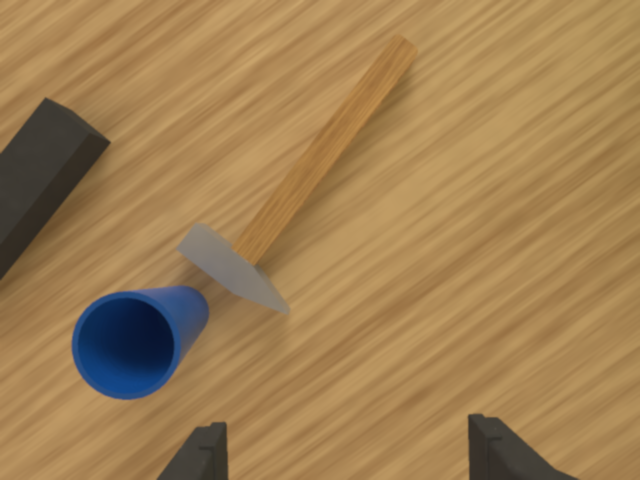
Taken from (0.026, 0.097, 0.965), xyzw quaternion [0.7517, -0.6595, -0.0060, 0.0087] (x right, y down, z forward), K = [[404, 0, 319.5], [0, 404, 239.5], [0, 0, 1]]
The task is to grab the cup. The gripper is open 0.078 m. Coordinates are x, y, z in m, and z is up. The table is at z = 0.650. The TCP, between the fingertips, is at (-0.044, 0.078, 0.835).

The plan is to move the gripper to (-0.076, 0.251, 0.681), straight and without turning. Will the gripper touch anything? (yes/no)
yes

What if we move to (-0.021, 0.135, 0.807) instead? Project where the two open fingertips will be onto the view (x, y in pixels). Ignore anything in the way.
(107, 339) and (305, 333)

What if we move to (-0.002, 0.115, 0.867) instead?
(69, 340) and (388, 330)

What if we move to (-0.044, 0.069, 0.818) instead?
(261, 433) and (473, 426)

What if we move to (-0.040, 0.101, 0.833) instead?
(160, 431) and (396, 424)

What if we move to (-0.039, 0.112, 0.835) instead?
(125, 429) and (365, 421)

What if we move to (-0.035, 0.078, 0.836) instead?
(230, 432) and (472, 425)
